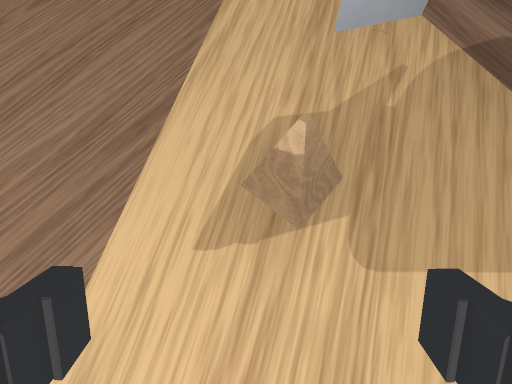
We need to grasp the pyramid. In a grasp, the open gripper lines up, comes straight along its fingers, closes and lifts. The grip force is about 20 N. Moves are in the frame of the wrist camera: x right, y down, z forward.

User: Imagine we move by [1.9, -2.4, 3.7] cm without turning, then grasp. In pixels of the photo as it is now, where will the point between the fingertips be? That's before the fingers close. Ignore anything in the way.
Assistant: [304, 214]

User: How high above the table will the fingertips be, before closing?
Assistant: 1.5 cm

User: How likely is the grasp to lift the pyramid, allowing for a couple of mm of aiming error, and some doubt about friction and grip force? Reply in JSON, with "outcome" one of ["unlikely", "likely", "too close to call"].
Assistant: {"outcome": "unlikely"}

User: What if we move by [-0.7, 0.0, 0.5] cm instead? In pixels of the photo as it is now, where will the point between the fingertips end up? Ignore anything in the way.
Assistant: [233, 299]
